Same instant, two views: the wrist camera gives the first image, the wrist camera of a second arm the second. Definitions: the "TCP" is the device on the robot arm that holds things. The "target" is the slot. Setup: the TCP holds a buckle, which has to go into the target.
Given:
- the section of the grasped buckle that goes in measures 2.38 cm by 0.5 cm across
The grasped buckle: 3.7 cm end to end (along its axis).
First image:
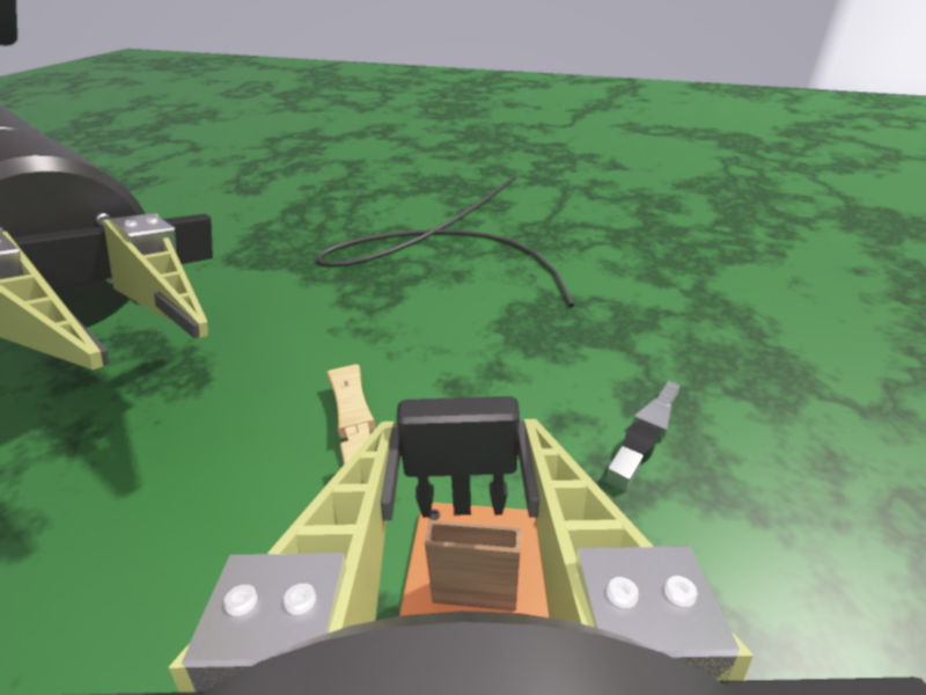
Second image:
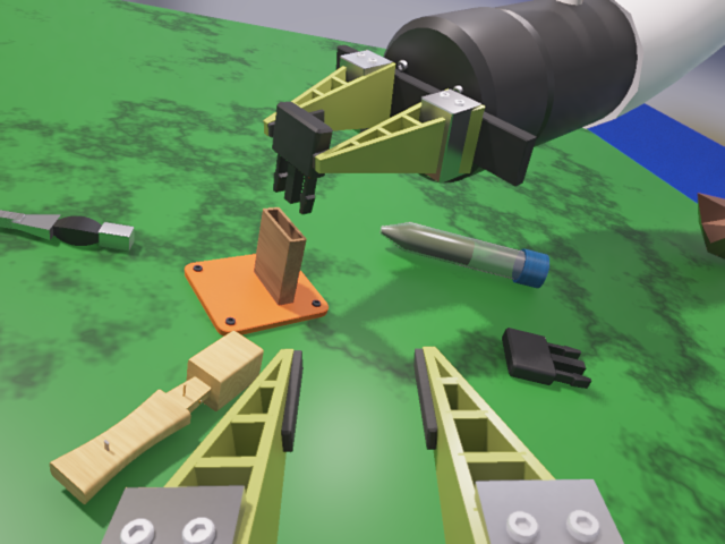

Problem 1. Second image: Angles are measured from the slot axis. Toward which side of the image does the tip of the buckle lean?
Right

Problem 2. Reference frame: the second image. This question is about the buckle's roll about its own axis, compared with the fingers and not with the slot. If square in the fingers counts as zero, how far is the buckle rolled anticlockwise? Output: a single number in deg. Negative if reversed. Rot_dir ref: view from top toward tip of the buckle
0.1

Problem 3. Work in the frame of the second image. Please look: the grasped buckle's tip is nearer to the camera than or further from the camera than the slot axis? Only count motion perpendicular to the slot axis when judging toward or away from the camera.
Nearer

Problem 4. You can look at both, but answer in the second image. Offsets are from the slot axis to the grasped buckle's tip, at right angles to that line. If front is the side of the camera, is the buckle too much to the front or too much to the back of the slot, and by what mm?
Too much to the front, 2.2 mm.

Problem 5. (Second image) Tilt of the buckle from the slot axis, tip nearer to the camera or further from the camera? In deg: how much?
Further, 1.3 degrees

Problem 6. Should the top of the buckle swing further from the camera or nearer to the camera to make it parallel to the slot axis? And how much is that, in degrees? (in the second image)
Further, 1.3 degrees

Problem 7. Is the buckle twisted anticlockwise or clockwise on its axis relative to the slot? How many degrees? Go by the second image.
Anticlockwise, 7.5 degrees

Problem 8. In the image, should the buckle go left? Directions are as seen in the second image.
Yes

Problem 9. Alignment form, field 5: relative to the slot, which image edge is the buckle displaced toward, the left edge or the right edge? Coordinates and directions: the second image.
Right edge
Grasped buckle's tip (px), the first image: (462, 508)
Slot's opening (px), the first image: (473, 535)
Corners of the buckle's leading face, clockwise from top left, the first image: (422, 502), (501, 499), (503, 515), (421, 518)
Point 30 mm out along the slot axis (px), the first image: (470, 466)
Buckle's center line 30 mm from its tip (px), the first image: (458, 428)
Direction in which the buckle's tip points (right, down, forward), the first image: [0.03, 0.81, 0.59]
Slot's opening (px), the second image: (284, 223)
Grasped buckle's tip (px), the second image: (291, 201)
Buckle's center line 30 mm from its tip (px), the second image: (301, 132)
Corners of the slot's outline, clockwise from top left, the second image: (266, 210), (277, 208), (303, 238), (291, 239)
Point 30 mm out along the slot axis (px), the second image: (295, 159)
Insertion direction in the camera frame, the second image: [-0.23, 0.81, 0.54]
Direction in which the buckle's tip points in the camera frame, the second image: [-0.20, 0.80, 0.57]
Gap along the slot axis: 12.4 mm
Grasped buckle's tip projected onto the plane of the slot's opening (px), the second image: (287, 227)
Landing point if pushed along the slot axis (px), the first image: (463, 535)
